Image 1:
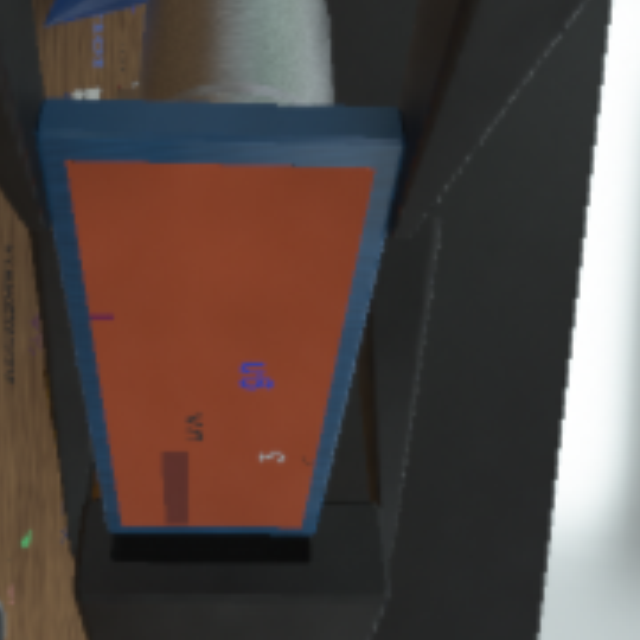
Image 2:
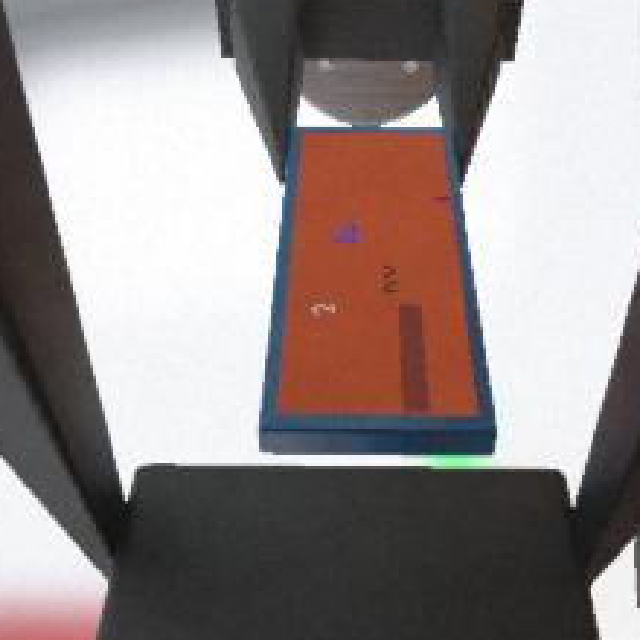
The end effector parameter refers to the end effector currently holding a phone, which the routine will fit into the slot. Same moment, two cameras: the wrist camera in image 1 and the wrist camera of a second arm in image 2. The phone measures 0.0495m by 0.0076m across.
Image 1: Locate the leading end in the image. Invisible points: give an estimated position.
(212, 519)
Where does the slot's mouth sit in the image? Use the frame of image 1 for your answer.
(211, 546)
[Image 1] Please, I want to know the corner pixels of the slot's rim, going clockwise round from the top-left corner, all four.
(113, 528), (309, 530), (311, 564), (109, 562)
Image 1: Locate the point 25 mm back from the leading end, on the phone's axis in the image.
(213, 472)
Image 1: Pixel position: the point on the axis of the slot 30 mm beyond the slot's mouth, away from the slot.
(212, 495)
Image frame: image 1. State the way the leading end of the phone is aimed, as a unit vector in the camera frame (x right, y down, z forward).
[-0.04, 0.66, 0.75]
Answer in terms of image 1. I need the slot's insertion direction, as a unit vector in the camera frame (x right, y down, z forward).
[-0.04, 0.66, 0.75]
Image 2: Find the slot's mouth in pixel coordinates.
(378, 506)
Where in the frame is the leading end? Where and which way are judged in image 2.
(377, 444)
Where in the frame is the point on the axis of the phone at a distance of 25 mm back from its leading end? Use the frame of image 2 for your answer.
(375, 365)
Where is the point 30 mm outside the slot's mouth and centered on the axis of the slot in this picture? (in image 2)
(376, 401)
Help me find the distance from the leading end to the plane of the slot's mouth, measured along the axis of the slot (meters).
0.0168 m
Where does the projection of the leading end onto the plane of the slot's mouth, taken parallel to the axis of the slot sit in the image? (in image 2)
(378, 506)
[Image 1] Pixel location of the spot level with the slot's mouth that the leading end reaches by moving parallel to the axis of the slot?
(211, 546)
